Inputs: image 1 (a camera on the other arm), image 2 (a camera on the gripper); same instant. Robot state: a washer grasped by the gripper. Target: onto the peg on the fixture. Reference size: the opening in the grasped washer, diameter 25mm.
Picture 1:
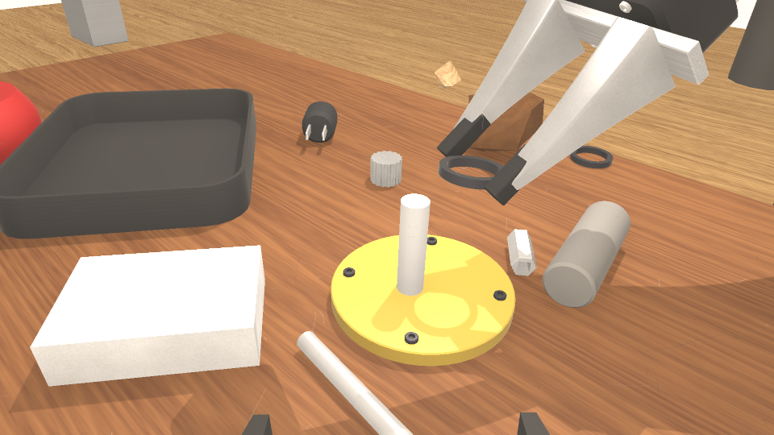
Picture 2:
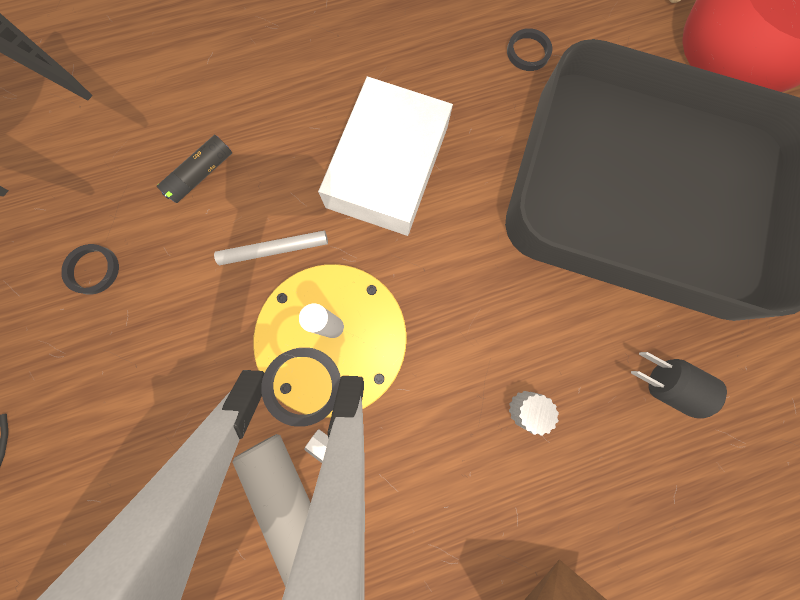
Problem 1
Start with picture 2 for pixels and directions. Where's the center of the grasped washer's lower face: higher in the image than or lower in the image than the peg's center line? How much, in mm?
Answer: lower, 30 mm
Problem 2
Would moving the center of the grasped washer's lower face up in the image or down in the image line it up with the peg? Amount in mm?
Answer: up, 30 mm
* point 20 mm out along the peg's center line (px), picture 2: (301,312)
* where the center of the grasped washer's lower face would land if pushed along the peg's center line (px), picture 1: (470,188)
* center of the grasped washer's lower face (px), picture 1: (472,176)
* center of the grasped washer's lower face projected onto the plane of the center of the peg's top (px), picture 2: (307,383)
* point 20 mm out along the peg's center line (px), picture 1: (418,161)
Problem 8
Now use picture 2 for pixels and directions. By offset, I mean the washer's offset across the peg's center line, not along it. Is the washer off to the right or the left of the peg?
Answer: It's off to the left.
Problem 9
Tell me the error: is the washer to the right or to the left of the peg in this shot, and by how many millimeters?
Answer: To the left, 1 millimeter
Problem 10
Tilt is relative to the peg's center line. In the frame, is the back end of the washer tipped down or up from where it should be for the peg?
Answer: down
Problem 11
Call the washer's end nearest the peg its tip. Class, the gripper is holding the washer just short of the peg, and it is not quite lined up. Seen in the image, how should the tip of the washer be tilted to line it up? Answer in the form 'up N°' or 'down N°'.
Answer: down 6.5°
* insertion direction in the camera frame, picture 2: [-0.02, 0.17, 0.99]
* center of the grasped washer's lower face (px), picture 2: (303,384)
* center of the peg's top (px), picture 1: (415,201)
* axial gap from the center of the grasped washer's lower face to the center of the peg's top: 7 mm
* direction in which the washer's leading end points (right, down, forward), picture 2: [-0.08, 0.05, 1.00]
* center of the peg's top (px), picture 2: (313,317)
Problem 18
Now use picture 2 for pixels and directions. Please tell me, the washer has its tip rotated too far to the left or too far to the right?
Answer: Too far to the left.
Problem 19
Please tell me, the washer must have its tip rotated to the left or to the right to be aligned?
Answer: To the right.
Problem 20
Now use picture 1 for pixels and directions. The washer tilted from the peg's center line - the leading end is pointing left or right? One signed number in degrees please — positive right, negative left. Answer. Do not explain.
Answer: -3.0
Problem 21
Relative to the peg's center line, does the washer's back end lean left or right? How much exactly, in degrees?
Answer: right, 3.0°
